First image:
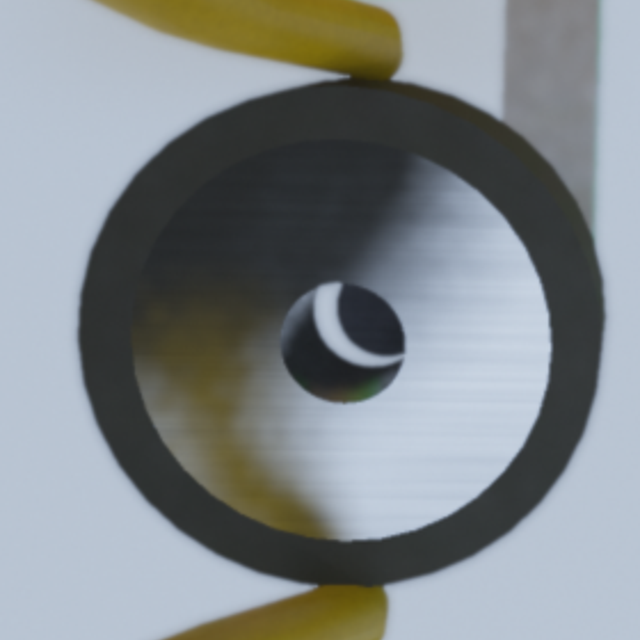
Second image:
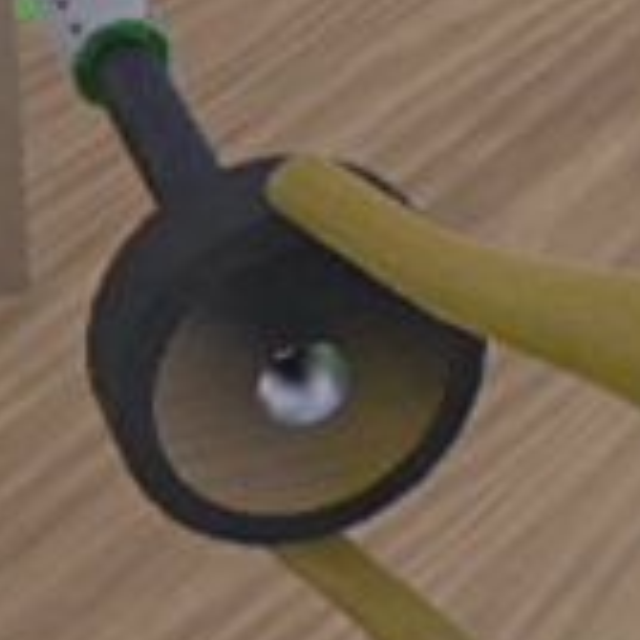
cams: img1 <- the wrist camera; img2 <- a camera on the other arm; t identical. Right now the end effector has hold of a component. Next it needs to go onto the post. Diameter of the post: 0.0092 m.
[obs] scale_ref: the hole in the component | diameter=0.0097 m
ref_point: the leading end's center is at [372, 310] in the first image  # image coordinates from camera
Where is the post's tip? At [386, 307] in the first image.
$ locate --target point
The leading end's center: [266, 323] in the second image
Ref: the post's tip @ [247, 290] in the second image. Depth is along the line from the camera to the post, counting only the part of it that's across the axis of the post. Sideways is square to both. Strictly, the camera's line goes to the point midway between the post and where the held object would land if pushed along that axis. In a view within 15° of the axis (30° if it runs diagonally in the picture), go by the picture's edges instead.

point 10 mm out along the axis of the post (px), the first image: [362, 311]
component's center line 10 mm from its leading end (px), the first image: [350, 335]
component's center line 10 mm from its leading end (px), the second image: [295, 368]
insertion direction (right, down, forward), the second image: [-0.33, -0.63, 0.70]
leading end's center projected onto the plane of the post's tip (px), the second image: [247, 289]
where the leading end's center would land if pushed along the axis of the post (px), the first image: [386, 308]
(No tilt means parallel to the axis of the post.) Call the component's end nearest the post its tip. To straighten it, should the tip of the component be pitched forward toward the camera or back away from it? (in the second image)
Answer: The tip should be pitched forward toward the camera.
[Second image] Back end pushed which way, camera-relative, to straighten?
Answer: Away from the camera.
